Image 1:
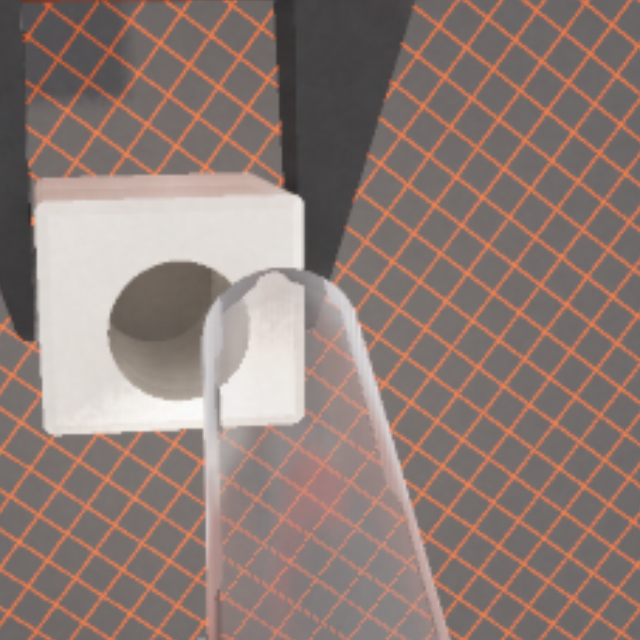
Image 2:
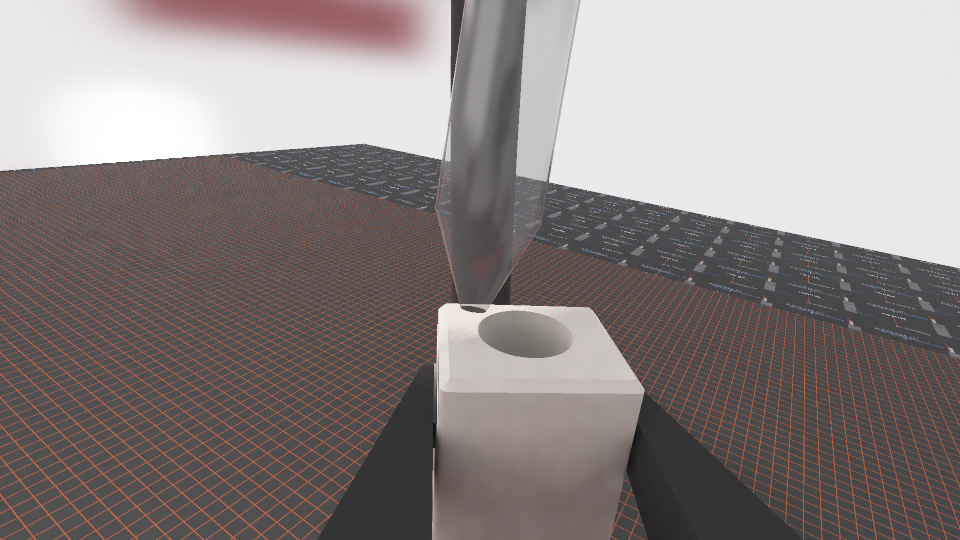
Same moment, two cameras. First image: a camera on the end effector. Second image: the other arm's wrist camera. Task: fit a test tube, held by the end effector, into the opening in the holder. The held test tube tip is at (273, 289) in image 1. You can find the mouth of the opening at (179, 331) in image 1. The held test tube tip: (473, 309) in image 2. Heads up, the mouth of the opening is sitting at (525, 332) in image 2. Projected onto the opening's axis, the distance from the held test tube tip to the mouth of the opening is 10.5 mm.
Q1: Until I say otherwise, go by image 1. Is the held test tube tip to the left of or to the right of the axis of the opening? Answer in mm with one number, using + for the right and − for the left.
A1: 14.7
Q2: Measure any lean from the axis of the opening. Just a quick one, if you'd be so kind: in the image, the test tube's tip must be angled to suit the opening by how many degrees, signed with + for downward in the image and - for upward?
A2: +13°
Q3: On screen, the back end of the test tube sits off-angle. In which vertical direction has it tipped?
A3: Down
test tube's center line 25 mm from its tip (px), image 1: (282, 350)
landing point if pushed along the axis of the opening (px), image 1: (263, 280)
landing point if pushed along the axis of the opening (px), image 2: (470, 348)
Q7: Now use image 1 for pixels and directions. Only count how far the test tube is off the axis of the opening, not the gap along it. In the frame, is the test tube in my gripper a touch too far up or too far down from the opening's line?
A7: up
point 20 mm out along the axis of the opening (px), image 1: (191, 354)
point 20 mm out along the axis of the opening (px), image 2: (533, 260)
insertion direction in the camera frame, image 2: [-0.07, 0.93, 0.37]
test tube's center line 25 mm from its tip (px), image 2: (490, 202)
